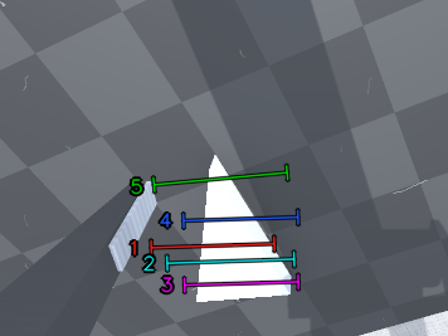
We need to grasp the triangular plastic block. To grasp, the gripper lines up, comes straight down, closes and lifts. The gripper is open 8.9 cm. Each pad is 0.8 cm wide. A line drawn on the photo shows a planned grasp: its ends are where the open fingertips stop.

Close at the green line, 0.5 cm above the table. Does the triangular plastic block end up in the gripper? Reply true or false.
true
